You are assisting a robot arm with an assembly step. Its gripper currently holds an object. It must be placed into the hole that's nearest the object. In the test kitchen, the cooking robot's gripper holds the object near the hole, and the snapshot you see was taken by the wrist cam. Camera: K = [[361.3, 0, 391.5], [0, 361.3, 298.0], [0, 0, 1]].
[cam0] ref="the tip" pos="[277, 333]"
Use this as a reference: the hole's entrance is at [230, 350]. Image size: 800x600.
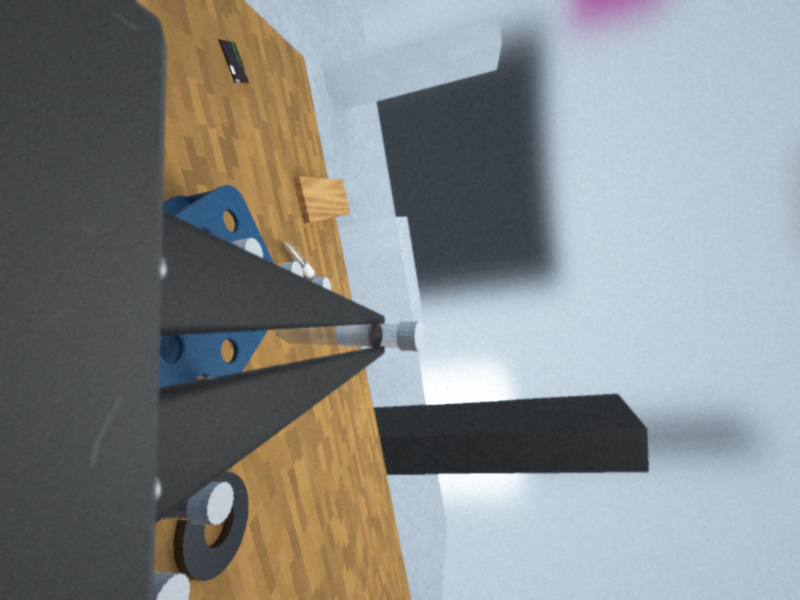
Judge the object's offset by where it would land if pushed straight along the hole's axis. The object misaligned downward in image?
No
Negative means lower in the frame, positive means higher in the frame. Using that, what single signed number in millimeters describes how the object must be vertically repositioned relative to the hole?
-7 mm
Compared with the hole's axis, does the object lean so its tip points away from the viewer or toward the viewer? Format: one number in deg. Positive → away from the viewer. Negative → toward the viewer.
9
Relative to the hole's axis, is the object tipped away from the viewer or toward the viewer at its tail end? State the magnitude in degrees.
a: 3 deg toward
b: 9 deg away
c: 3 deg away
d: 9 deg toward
d
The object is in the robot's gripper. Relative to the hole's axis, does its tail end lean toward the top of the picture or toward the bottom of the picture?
down
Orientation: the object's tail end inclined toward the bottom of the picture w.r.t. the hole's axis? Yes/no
yes
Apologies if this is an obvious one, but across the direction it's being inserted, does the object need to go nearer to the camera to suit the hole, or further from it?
further
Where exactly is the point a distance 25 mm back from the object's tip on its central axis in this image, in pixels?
[316, 334]
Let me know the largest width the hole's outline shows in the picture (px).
24
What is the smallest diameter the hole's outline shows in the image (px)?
16
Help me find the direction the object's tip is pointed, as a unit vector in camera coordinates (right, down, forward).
[-0.92, 0.02, 0.39]
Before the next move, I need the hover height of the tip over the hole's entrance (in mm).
38
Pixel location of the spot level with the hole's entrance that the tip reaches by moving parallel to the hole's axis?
[217, 340]
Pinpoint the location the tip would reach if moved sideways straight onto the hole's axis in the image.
[288, 344]
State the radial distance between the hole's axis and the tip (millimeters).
12
